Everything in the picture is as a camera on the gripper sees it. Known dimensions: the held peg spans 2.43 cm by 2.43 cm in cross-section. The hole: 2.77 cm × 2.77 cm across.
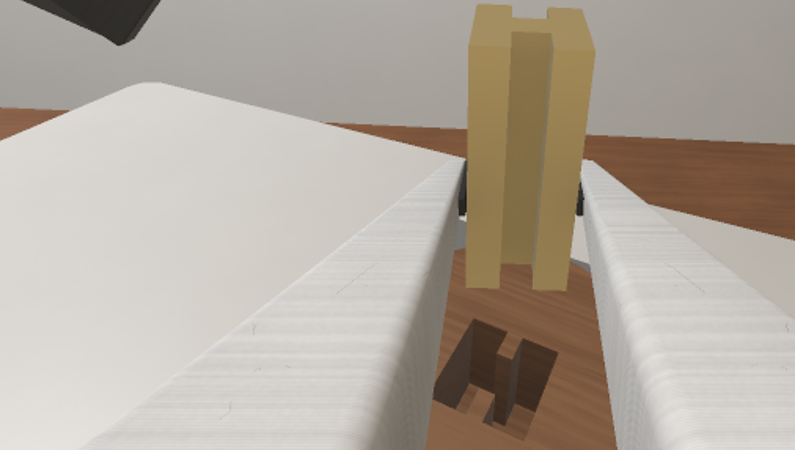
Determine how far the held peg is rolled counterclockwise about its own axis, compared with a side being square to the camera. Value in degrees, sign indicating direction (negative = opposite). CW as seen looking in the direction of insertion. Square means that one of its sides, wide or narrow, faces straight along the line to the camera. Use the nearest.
3
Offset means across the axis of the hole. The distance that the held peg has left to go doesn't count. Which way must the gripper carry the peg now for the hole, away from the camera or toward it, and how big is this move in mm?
Toward the camera, 7.2 mm.
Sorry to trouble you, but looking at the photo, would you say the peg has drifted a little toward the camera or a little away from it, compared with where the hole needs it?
away
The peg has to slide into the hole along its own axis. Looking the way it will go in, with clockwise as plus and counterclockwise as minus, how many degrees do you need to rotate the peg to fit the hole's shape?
+22°
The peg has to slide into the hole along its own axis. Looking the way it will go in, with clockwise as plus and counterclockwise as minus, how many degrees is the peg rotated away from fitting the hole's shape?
-22°
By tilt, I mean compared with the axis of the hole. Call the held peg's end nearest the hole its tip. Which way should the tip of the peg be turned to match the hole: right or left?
Left
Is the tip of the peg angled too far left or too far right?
Too far right
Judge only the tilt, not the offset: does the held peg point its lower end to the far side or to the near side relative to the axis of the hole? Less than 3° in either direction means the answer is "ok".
ok
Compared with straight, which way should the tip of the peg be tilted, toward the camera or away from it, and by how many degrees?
Toward the camera, 2°
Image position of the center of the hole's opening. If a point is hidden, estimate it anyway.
(496, 373)
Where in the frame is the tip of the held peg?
(516, 252)
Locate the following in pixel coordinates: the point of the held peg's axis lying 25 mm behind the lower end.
(521, 173)
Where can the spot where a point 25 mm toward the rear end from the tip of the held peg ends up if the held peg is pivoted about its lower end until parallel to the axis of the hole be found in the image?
(524, 172)
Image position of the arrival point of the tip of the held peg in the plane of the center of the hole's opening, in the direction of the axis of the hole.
(506, 351)
